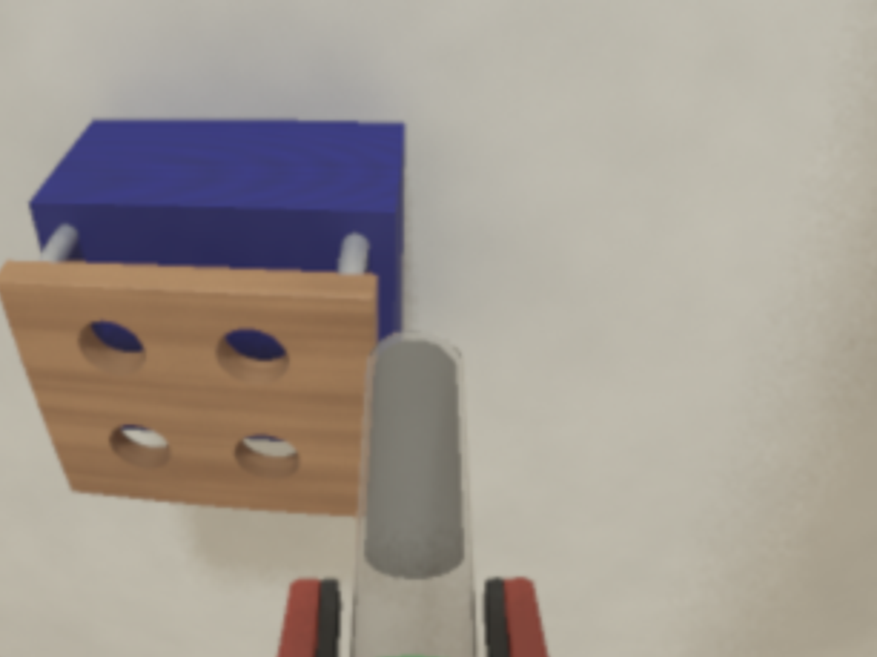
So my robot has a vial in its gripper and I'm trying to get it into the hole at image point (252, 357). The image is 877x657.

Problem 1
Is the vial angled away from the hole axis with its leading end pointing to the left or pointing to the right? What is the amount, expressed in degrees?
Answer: 3° left

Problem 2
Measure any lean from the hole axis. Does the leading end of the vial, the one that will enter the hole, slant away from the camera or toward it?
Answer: toward

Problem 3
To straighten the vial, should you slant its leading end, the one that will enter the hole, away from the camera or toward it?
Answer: away

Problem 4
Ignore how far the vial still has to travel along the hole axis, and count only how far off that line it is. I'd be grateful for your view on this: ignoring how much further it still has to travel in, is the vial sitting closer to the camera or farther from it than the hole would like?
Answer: closer

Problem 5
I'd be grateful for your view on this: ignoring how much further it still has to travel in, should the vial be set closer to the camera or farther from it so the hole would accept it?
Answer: farther

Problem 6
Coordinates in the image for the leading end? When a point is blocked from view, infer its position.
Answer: (415, 362)

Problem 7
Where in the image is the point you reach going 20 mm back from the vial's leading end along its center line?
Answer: (414, 483)

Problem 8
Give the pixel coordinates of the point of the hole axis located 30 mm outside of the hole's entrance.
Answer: (218, 481)

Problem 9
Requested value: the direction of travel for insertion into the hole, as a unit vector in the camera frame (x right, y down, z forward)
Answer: [0.04, -0.59, 0.80]

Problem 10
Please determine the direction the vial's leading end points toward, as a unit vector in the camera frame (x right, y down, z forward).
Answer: [0.00, -0.64, 0.76]

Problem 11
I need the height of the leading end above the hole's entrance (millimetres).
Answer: 30

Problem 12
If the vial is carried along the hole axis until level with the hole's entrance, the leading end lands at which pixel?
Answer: (422, 238)

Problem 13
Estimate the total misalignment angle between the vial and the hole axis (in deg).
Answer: 4

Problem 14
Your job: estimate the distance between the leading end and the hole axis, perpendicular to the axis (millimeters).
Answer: 42
